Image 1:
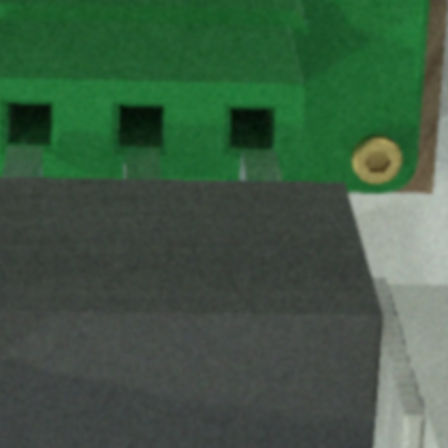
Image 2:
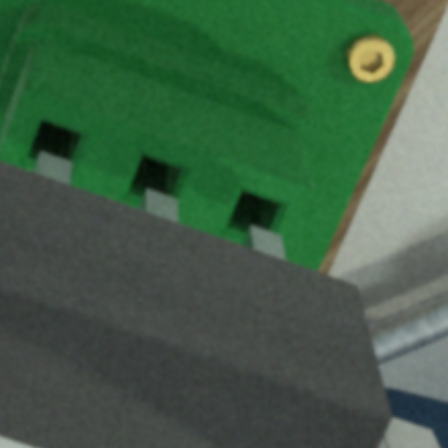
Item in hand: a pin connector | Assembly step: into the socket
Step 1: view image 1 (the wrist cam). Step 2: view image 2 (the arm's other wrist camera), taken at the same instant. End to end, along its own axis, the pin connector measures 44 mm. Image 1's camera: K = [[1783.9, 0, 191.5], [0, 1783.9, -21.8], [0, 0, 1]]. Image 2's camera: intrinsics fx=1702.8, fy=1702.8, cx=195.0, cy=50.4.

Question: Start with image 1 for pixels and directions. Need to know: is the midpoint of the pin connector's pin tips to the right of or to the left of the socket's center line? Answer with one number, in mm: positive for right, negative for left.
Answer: 0
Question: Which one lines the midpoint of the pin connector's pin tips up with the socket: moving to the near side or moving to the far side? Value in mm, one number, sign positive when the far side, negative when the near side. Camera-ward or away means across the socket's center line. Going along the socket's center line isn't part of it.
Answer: -1
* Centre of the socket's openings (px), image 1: (141, 128)
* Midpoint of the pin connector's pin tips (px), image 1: (141, 164)
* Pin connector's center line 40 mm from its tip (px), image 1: (145, 359)
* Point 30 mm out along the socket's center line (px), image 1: (141, 252)
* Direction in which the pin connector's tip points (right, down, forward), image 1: [-0.03, -0.30, 0.95]
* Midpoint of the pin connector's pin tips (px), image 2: (156, 208)
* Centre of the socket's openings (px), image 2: (154, 183)
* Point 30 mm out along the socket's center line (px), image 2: (156, 300)
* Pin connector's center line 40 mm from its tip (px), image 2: (156, 389)
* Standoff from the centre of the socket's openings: 9 mm
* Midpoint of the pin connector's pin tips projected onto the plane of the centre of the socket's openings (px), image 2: (155, 179)
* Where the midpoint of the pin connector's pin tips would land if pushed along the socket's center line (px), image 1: (141, 133)
